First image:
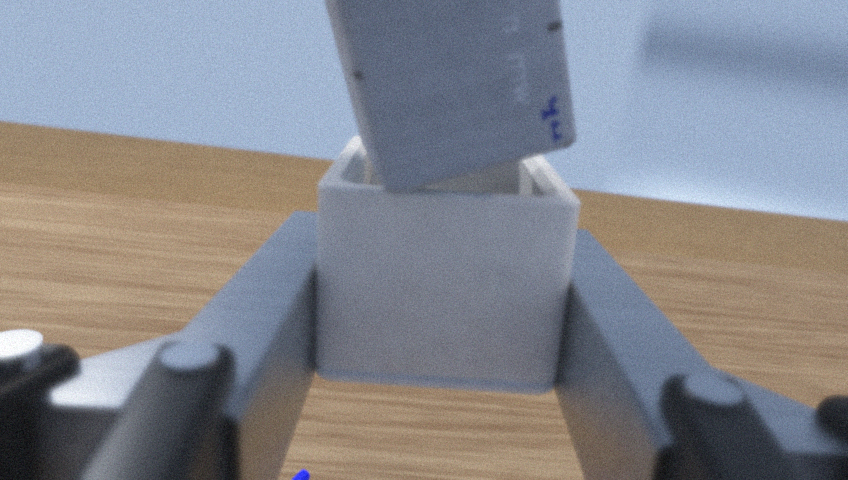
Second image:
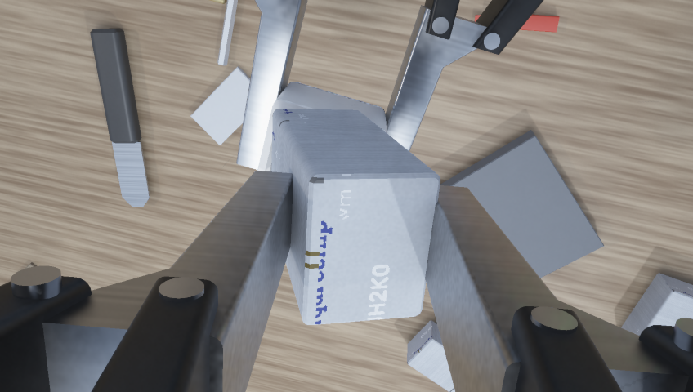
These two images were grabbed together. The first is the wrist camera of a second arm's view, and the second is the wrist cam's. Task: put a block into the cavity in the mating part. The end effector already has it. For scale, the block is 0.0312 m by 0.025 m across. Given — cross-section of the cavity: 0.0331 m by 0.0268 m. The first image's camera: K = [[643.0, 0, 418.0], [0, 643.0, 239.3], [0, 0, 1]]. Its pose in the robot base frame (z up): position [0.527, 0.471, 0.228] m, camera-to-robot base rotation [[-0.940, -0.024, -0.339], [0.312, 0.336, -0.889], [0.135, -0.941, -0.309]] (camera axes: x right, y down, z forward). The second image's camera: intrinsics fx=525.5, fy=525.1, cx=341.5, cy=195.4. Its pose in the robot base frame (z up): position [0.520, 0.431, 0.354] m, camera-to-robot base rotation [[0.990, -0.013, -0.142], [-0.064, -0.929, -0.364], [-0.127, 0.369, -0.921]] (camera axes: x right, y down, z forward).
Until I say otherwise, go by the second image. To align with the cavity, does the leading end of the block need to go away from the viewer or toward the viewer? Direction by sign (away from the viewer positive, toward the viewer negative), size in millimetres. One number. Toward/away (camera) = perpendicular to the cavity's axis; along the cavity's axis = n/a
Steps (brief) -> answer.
The second image: tip at (315, 163), cavity at (314, 177)
The first image: tip at (455, 143), cavity at (446, 162)
Let g be the gap along the axis, d the offset away from the second image's camera, and s the offset to the right in the second image
s ≈ -1.0 mm
In the second image it looks -4.1 mm out along the axis: 0.37 g + 0.93 d + 0.01 s = -4.1
In the first image it looks 2.7 mm out along the axis: 0.98 g + 0.2 d = 2.7
Solving: g = 4.0 mm, d = -6.0 mm
Answer: +6.0
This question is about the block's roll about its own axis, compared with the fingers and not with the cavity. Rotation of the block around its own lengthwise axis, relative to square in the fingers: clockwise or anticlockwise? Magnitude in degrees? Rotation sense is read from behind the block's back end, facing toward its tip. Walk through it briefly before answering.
Across its tip, its midline runs from (274, 163) to (354, 162)
Square in the fingers, that would run from (274, 163) to (354, 163)
So it's rolled about 0°
Answer: 0°
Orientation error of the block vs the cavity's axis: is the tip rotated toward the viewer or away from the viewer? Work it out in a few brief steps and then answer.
Tip at (315, 163)
50 mm back along its center line: (362, 239)
If it were straight, that would be at (289, 246)
The difference has a component of 21.8 px toward the viewer
At about 4.47 px/mm, that's 21.8 / 4.47 = 4.9 mm
Its back end leans asin(4.9 / 50) = 6° that way, so its tip points away from the viewer
Answer: Away
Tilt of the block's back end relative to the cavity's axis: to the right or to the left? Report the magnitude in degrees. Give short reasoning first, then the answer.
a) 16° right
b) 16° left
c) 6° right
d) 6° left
Tip at (315, 163)
50 mm back along its center line: (362, 239)
If it were straight, that would be at (289, 246)
The difference has a component of 68.0 px to the right
At about 5.03 px/mm, that's 68.0 / 5.03 = 13.5 mm
Its back end leans asin(13.5 / 50) = 16° that way, so its tip points to the left
Answer: a
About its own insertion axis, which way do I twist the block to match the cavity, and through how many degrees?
Clockwise, through 12 degrees.
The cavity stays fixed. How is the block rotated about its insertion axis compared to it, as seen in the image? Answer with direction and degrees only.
counterclockwise 12 degrees
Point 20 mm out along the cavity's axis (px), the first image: (457, 26)
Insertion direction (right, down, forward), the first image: [-0.06, 0.95, 0.32]
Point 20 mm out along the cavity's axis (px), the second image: (306, 204)
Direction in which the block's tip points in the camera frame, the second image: [-0.24, -0.36, 0.90]
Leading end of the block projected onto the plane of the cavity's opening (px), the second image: (316, 158)
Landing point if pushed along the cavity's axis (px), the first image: (453, 171)
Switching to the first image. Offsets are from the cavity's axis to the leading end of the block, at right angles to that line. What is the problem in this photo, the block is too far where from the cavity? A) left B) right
B
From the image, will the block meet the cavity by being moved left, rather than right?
Yes
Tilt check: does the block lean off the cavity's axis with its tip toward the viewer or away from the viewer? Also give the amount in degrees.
Away, 6°
